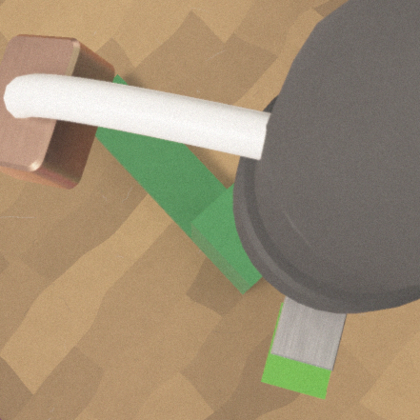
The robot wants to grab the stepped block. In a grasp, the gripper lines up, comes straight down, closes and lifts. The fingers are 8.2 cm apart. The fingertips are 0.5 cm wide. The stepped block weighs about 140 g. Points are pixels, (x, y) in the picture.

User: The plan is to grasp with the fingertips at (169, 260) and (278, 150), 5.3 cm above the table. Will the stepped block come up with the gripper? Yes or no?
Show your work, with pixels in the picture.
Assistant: Way in: clear.
The fingers overlap it by 2.2 cm from their tips.
Width at the pads: 3.5 cm
Once gripped, the pads press on it head-on.
Weight: about 140 g
Center of mass: (218, 217), 0.1 cm horizontally from the middle of where it's gripped
The pads can hold that.
Answer: Yes
